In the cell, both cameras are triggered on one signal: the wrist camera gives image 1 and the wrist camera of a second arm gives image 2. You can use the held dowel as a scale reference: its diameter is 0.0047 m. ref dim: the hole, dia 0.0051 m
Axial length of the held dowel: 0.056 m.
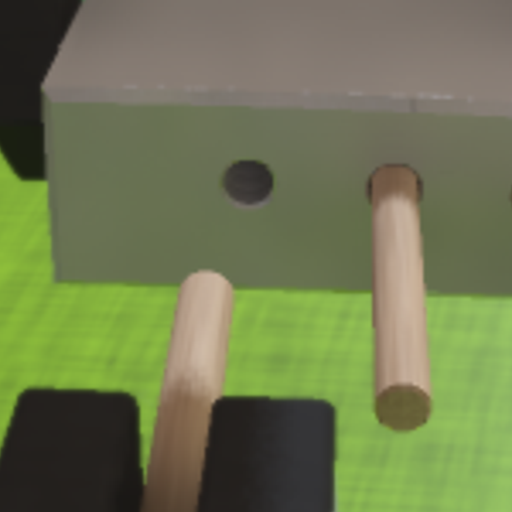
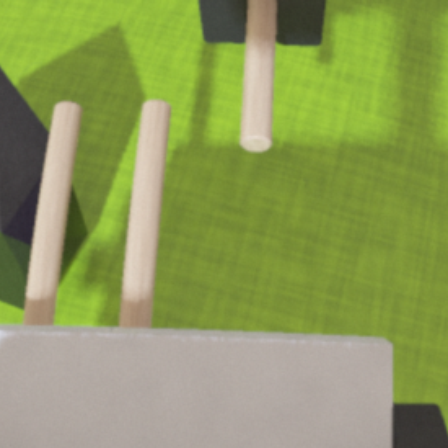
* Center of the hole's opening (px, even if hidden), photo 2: [235, 345]
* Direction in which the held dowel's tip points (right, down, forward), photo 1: [-0.02, -0.55, 0.83]
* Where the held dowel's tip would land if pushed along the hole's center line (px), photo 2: [245, 338]
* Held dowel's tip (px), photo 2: [255, 145]
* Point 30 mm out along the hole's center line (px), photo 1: [225, 340]
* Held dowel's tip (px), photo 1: [206, 293]
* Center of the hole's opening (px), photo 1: [248, 184]
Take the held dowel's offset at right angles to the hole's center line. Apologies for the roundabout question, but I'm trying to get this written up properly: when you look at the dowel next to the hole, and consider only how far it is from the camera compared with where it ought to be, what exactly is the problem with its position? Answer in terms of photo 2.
It's too close to the camera
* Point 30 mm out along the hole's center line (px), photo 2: [246, 158]
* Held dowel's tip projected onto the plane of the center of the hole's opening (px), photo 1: [232, 143]
